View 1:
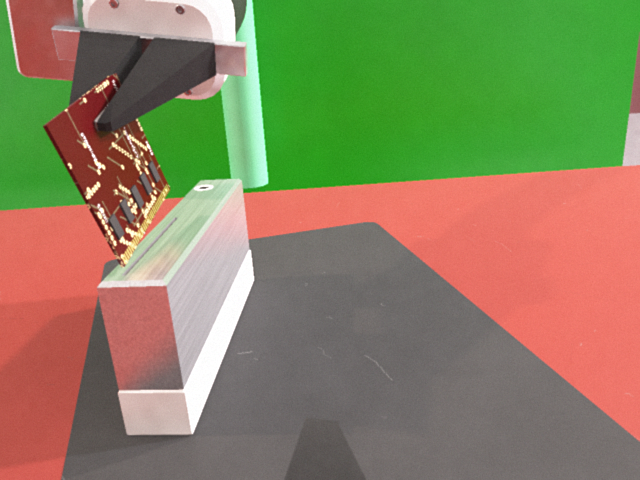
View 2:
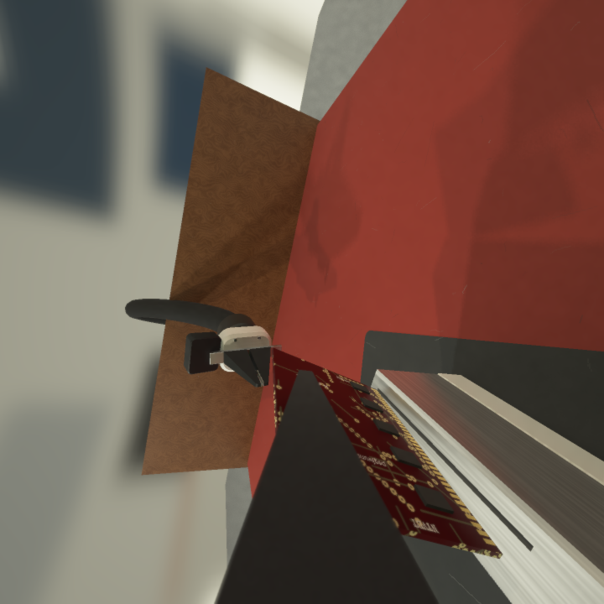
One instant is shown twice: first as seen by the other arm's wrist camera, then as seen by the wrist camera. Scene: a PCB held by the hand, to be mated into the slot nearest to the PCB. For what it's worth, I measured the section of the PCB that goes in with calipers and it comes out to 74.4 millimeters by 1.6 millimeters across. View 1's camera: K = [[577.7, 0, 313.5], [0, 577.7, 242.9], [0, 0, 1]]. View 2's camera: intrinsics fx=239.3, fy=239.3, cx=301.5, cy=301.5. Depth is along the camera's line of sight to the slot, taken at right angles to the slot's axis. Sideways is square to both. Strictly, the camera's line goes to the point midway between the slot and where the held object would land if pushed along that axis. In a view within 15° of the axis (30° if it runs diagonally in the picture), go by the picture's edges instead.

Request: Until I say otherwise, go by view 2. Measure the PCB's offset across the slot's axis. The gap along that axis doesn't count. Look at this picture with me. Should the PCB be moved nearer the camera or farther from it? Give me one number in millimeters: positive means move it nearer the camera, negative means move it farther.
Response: -1.6 mm
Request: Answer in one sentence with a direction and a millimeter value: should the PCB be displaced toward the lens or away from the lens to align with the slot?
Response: It should be displaced 1.6 mm away from the lens.
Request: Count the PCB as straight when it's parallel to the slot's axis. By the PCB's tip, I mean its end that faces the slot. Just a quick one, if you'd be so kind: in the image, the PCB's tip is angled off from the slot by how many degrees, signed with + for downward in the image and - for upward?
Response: +15.8°
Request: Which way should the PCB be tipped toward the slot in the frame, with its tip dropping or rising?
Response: rising
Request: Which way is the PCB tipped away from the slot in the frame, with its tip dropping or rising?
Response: dropping
